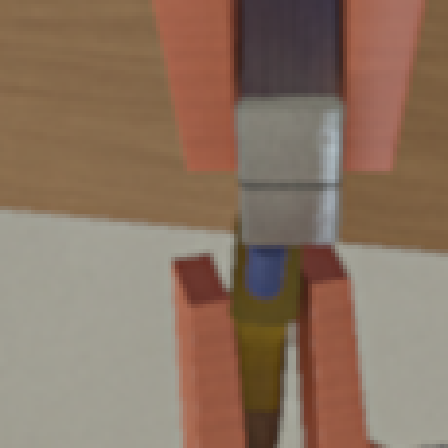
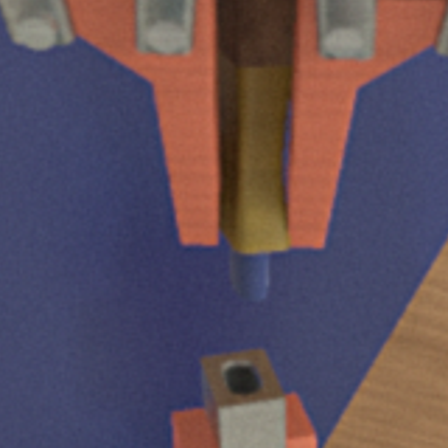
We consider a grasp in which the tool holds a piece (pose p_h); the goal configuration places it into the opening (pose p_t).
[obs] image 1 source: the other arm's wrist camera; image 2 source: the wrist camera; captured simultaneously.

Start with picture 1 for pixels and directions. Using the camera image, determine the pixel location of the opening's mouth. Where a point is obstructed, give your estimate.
(290, 183)
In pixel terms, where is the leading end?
(270, 225)
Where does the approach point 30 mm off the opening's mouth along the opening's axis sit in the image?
(291, 318)
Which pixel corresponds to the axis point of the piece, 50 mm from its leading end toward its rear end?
(252, 396)
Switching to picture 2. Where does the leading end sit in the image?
(248, 289)
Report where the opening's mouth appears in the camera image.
(241, 377)
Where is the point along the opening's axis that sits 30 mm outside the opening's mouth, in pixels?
(232, 201)
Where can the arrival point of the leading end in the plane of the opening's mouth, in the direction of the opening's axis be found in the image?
(252, 364)
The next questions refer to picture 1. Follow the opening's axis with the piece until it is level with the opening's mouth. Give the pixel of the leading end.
(268, 157)
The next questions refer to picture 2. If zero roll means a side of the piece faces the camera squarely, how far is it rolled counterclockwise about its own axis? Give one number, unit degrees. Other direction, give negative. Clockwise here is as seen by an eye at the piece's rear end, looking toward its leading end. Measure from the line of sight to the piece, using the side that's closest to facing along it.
17
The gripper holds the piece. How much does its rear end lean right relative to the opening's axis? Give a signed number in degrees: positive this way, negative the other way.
3
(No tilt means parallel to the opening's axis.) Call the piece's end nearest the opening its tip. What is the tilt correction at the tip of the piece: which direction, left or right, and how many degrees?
Right, 3°
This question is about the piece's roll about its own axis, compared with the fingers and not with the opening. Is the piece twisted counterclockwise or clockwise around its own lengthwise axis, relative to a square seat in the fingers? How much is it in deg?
counterclockwise, 17°
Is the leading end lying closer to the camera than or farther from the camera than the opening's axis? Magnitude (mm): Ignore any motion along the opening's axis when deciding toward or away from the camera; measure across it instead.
farther, 4.0 mm
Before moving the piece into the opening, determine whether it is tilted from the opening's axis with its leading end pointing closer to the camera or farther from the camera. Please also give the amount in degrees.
closer, 3°
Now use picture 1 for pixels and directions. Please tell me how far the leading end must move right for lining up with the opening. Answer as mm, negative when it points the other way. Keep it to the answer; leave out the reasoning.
2.5
